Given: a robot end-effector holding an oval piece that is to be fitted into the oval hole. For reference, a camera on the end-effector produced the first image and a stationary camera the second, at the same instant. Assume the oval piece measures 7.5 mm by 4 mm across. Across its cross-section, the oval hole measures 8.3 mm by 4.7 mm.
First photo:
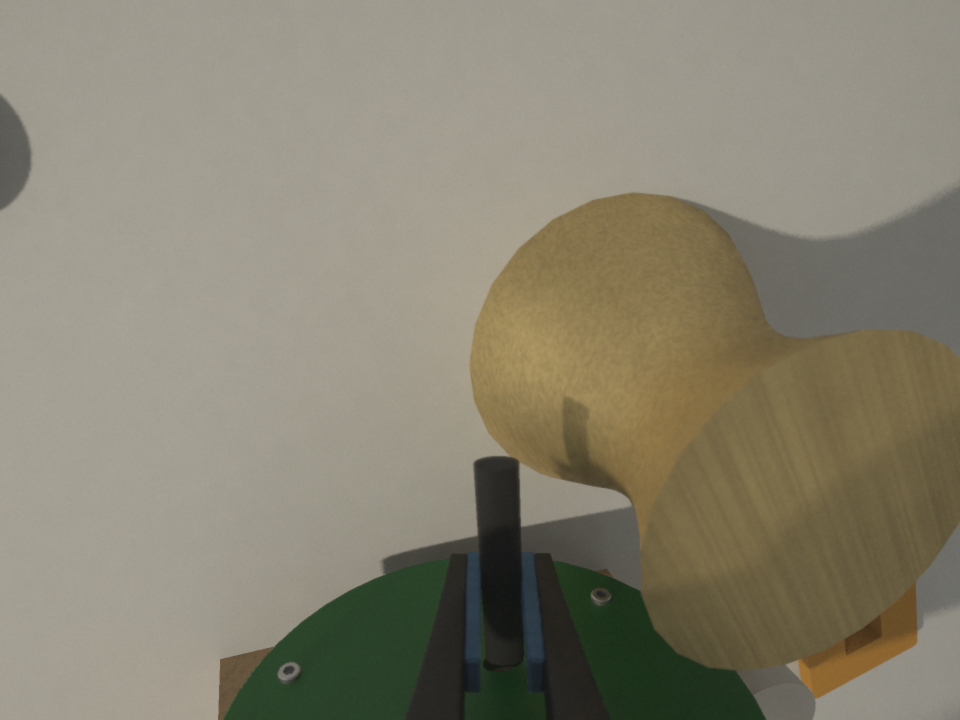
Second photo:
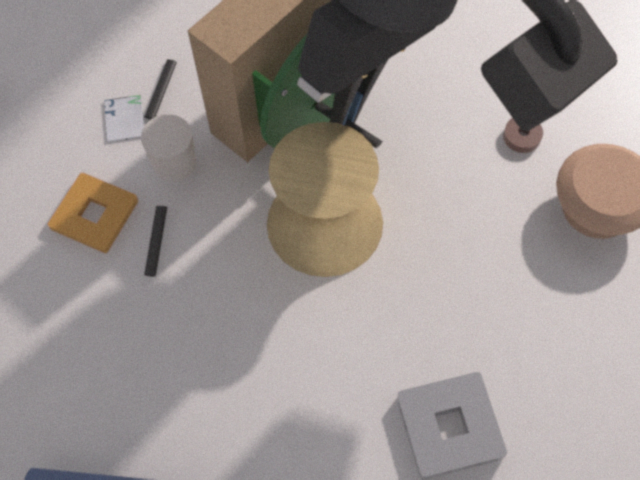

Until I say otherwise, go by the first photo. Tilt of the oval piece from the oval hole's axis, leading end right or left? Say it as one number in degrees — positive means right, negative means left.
1.3
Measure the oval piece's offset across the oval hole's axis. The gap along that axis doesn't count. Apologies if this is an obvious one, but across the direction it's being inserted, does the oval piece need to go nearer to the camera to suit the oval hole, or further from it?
further
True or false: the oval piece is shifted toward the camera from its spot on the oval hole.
True
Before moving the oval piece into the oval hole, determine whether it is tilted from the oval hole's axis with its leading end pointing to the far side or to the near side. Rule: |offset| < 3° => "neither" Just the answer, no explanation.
Far side
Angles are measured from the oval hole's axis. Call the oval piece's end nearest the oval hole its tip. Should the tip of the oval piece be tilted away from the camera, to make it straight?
No
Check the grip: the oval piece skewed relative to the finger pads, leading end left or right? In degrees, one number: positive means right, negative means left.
2.3
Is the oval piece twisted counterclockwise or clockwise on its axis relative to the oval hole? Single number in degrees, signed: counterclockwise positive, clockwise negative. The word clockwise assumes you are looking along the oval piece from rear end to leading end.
-16.9
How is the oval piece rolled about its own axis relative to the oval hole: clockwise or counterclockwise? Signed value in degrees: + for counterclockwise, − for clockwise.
-16.9
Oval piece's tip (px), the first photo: [504, 656]
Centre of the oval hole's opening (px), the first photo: [503, 660]
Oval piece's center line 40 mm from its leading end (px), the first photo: [497, 493]
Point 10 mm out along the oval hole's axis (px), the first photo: [503, 622]
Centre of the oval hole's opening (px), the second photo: [315, 104]
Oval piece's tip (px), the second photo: [318, 105]
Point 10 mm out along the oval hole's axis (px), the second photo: [327, 113]
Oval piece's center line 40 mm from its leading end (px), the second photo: [370, 139]
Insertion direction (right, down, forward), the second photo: [-0.74, -0.60, 0.30]
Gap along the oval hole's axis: 2 mm
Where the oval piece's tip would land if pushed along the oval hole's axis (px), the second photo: [315, 103]
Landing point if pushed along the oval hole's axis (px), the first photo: [505, 664]
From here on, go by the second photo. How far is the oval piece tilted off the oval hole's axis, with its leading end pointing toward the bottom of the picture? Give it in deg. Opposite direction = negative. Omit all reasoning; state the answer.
3.7
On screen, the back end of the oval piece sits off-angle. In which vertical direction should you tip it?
Down
